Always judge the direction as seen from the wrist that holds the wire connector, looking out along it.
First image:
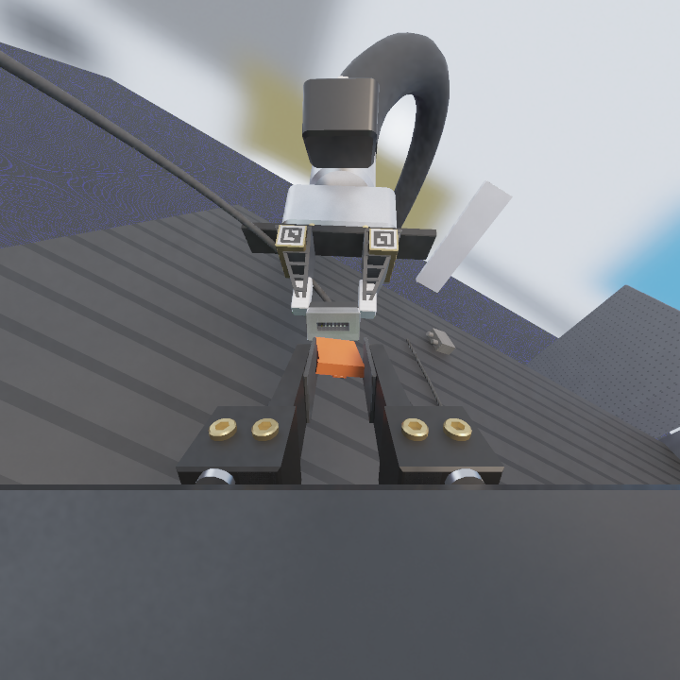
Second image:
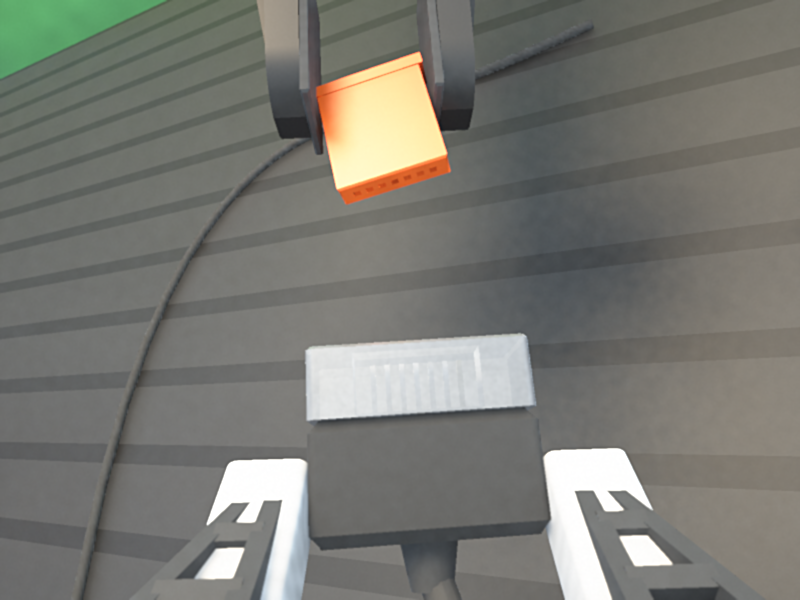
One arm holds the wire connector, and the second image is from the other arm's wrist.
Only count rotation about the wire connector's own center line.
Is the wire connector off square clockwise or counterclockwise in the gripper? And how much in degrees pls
clockwise, 12 degrees
